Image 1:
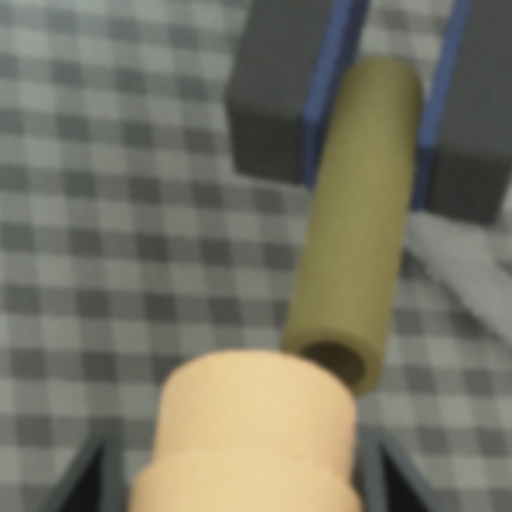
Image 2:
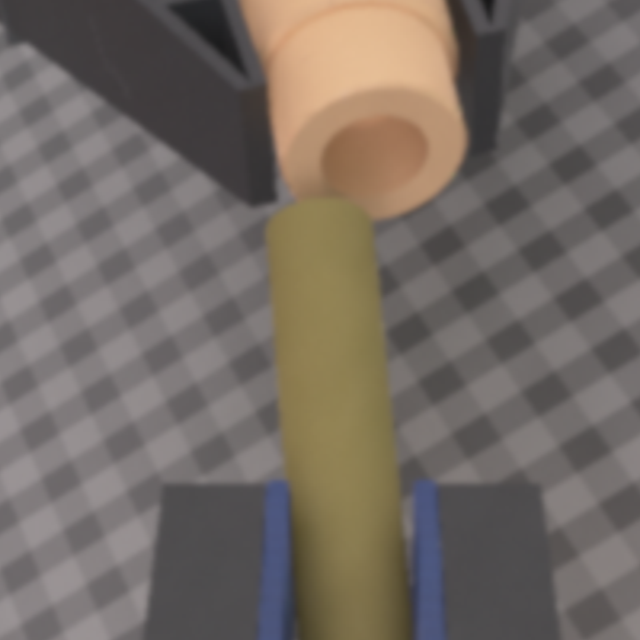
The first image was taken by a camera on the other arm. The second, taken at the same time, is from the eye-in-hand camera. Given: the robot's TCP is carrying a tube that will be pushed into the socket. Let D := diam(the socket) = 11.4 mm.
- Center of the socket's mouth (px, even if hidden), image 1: (258, 404)
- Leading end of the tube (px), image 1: (329, 366)
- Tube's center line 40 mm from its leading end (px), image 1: (374, 131)
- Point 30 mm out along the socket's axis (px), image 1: (284, 178)
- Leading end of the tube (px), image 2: (319, 229)
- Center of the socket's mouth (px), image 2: (374, 157)
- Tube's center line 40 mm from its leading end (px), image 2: (352, 591)
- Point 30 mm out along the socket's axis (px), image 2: (428, 386)
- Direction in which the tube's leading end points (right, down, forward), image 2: [-0.08, -0.93, 0.36]
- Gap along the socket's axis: 6.9 mm
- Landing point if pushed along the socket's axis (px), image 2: (309, 180)
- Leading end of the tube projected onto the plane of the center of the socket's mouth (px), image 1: (325, 422)
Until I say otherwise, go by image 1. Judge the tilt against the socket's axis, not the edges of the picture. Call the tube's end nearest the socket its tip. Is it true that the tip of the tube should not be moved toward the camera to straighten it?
Yes
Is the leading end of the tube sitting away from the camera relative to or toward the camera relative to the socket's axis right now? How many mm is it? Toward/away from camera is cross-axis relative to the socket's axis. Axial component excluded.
Away, 2.2 mm
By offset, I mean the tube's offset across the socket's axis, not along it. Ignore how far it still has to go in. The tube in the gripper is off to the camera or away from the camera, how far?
Away from the camera, 2.2 mm.
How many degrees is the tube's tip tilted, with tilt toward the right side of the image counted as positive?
-5°
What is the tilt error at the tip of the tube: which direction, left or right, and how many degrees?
Left, 5°
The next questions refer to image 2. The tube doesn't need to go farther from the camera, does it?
No, it doesn't.
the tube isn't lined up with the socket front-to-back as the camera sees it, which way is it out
back, away from the camera
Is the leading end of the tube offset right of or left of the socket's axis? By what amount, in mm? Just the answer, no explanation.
Left, 7.1 mm
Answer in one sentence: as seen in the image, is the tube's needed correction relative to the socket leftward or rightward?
Its needed correction is rightward.
